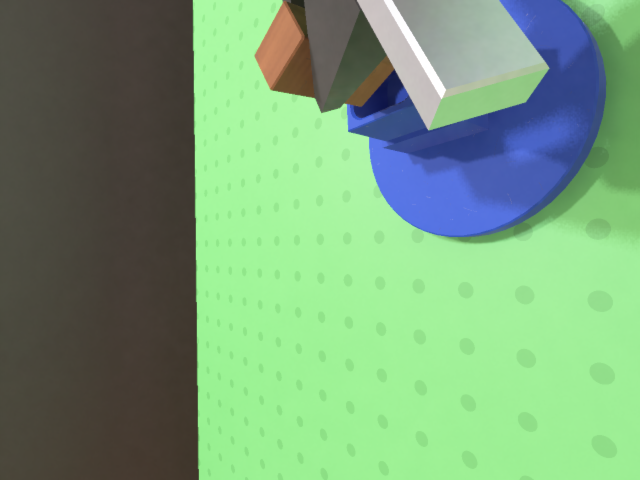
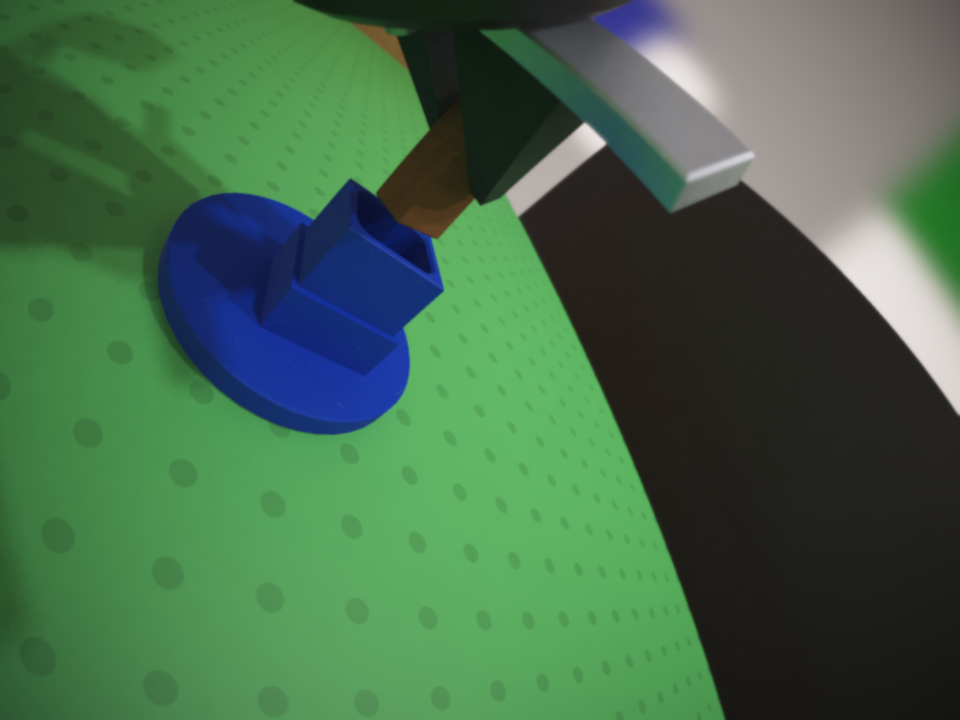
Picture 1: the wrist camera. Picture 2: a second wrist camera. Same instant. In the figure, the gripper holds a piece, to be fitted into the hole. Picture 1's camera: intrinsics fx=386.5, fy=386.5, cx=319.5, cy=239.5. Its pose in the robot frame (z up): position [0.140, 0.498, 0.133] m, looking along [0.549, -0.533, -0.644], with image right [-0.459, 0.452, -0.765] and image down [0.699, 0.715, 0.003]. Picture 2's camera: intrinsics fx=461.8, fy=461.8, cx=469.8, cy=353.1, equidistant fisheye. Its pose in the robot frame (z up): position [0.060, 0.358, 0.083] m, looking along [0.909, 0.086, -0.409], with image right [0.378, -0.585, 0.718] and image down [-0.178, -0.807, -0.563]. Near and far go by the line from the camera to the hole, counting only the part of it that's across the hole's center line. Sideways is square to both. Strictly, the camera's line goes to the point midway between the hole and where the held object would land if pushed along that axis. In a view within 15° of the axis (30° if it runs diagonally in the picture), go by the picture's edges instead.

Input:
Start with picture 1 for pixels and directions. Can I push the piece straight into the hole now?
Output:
No. Swing the piece's rear end 4 degrees up in the image and 5 degrees farther from the camera, pivoting on its leading end. Turn it 25 degrees clockwise, as seen from its rear end. Then slide it straight in.
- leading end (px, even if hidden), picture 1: [369, 72]
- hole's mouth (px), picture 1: [378, 78]
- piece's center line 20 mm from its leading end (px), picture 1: [322, 59]
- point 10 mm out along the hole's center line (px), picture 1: [356, 69]
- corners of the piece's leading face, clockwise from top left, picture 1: [378, 37], [396, 66], [361, 105], [346, 78]
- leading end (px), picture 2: [406, 217]
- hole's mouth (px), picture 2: [396, 231]
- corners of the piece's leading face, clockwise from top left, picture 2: [375, 194], [414, 212], [436, 239], [397, 222]
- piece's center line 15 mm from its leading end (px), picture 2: [445, 172]
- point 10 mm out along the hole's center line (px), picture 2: [422, 204]
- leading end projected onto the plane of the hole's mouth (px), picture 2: [393, 229]
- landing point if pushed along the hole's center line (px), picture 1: [380, 77]
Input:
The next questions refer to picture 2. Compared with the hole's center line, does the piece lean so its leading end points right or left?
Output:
right
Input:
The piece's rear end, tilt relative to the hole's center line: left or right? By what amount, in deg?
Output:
4 degrees left
